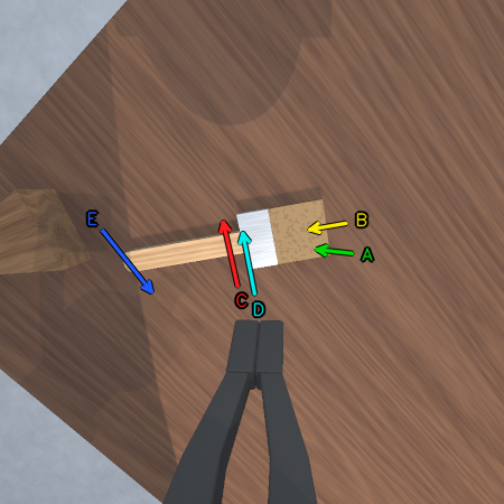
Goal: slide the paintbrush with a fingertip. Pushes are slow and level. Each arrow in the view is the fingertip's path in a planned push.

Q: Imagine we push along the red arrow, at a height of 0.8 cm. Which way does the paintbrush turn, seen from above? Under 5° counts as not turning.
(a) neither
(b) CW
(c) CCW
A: b
